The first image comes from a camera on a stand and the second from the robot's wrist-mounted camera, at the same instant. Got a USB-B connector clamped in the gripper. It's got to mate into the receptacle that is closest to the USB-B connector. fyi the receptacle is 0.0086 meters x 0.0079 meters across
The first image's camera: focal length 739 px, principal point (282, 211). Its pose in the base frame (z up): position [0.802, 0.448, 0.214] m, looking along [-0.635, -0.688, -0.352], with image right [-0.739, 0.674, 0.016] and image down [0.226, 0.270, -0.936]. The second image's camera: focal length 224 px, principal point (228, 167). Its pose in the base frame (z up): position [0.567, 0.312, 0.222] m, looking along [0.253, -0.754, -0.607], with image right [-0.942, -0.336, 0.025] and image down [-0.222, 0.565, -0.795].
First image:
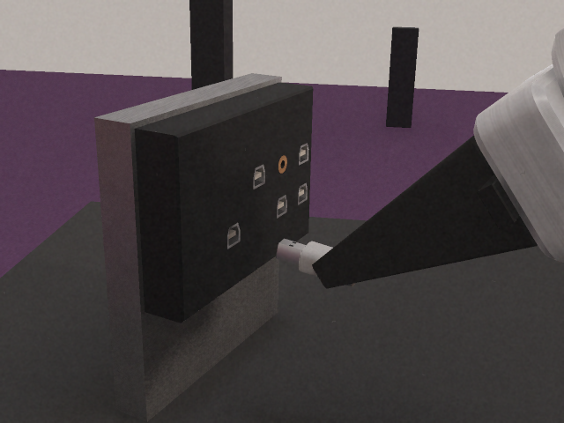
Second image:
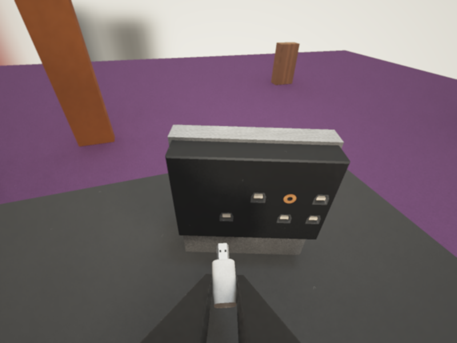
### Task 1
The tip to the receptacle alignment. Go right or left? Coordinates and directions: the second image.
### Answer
right
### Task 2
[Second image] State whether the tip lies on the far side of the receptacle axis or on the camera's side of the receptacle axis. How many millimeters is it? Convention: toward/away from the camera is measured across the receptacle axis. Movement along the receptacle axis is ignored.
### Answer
camera's side, 0.3 mm
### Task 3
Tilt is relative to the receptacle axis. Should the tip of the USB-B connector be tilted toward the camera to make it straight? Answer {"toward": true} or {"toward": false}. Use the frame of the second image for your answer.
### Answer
{"toward": false}
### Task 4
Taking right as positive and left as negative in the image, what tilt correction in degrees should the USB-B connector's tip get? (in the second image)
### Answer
5°
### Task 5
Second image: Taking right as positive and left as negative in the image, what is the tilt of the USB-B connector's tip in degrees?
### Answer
-5°
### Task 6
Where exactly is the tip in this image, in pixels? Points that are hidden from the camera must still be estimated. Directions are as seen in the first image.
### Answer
(280, 247)
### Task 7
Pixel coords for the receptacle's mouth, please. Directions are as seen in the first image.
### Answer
(233, 235)
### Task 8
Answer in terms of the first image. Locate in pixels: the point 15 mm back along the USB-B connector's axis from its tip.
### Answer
(311, 257)
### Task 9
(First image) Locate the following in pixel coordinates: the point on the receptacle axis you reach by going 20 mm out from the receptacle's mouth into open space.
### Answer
(271, 244)
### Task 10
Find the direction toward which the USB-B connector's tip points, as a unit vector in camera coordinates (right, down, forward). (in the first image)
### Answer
[-0.90, -0.27, 0.34]
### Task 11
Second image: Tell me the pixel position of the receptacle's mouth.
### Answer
(226, 217)
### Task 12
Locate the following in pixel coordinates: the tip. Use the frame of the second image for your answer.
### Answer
(222, 245)
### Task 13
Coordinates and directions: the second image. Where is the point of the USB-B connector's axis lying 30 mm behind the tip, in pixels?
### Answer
(224, 292)
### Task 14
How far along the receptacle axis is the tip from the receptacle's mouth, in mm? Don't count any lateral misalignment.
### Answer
25.9 mm
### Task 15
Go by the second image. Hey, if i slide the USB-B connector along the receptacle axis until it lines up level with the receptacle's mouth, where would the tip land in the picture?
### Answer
(223, 216)
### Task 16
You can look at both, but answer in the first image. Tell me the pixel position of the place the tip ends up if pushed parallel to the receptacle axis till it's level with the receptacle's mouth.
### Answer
(231, 236)
